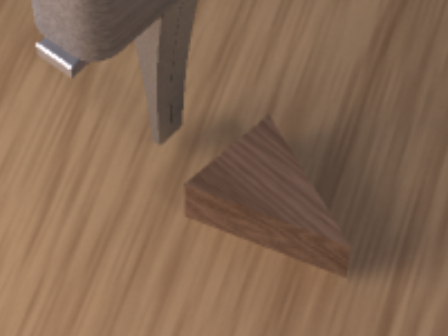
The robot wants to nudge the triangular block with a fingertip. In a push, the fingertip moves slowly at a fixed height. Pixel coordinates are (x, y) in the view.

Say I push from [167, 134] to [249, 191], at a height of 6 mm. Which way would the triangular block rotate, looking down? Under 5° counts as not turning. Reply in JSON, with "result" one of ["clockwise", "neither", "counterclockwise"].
{"result": "neither"}

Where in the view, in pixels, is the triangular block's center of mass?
[266, 197]

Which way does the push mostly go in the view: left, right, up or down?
right
